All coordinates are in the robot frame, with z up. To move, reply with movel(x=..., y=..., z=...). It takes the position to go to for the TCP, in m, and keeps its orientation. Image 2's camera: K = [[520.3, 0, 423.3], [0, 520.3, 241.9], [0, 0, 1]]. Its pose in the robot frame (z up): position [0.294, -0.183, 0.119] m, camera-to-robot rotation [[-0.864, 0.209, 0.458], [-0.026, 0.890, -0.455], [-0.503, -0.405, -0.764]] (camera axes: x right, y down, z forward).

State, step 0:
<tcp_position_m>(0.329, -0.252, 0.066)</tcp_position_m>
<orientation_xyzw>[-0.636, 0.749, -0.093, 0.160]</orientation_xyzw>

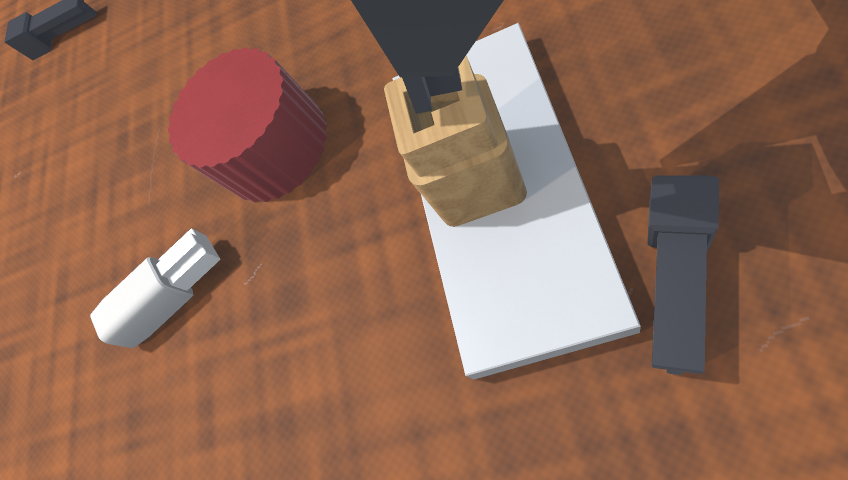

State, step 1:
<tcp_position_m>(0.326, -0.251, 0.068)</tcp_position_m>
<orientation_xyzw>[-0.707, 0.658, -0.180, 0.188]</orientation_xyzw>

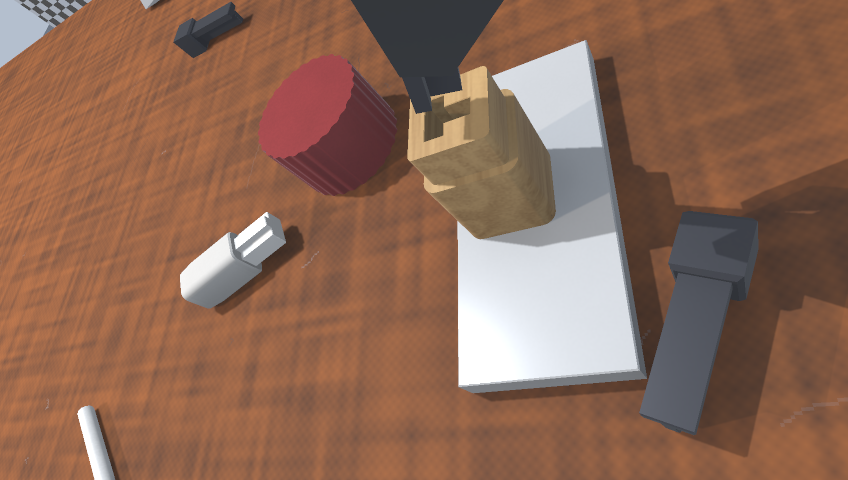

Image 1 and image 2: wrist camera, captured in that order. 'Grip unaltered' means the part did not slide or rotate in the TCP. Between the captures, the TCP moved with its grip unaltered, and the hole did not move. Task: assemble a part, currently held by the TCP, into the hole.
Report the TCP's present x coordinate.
0.326 m
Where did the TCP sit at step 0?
(0.329, -0.252, 0.066)
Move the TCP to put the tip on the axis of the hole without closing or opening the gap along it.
movel(x=0.328, y=-0.252, z=0.068)
